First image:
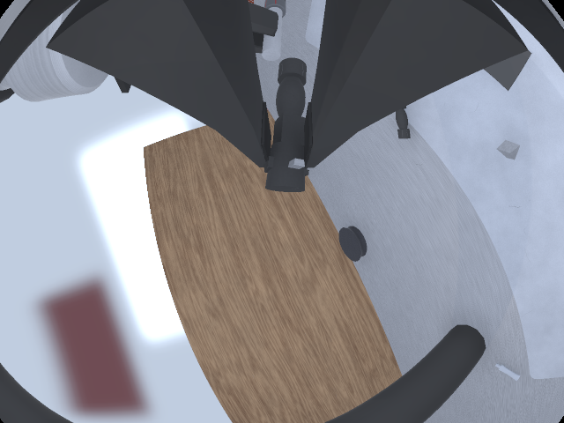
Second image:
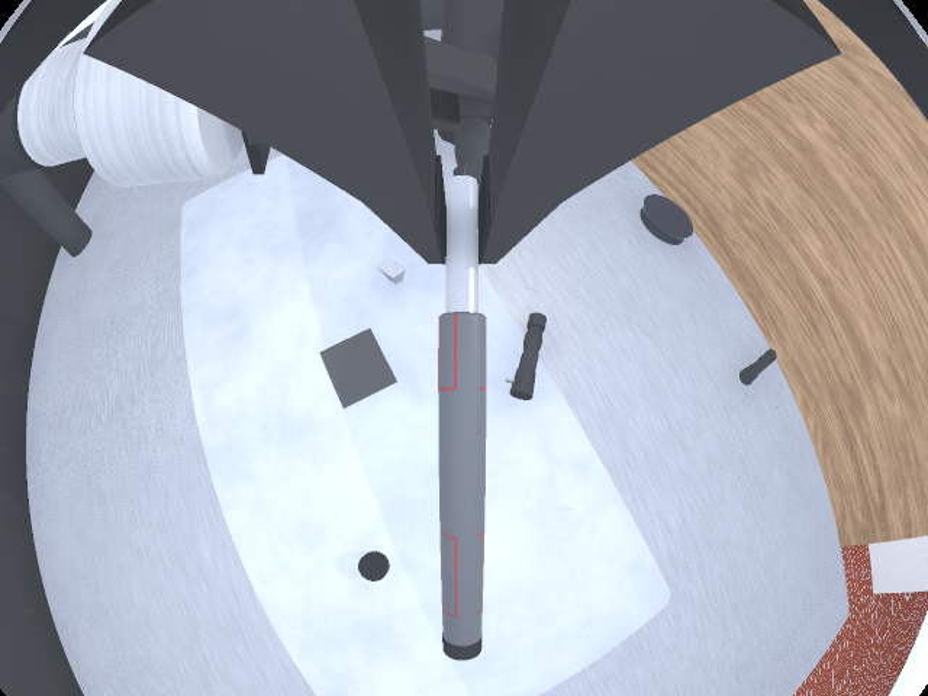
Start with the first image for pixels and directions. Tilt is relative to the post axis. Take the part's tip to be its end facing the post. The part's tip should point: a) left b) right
a
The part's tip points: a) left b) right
b
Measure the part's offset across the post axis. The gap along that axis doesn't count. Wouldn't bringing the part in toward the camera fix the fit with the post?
Yes
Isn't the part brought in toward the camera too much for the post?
No
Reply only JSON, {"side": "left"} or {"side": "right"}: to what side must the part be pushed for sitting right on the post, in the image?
{"side": "left"}
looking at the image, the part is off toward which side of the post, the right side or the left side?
the right side
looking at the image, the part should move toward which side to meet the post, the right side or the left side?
the left side
